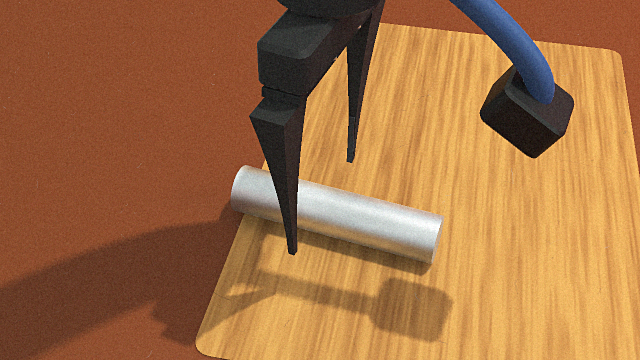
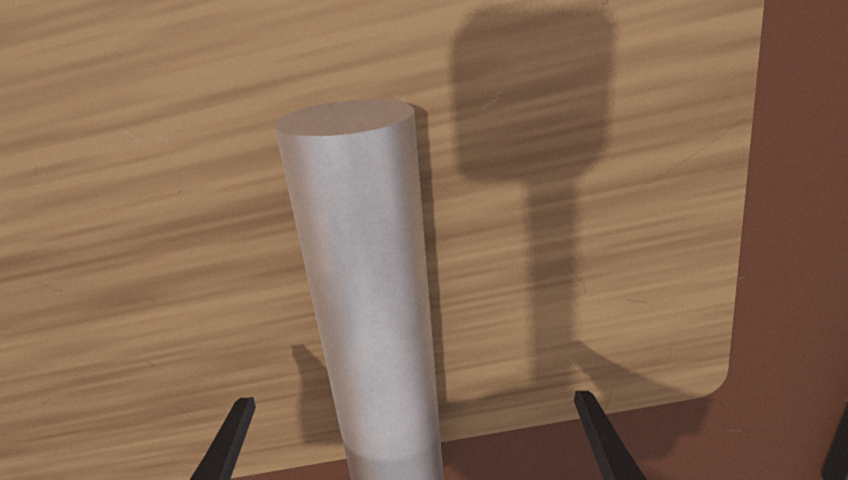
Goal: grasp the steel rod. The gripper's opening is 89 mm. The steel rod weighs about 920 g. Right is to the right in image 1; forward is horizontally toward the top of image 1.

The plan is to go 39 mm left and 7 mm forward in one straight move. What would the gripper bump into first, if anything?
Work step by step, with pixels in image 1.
Path of the gripper's tip: (323, 204) to (263, 196)
Height above the table: 33 mm to 33 mm
Nothing is in the way.
Answer: Nothing
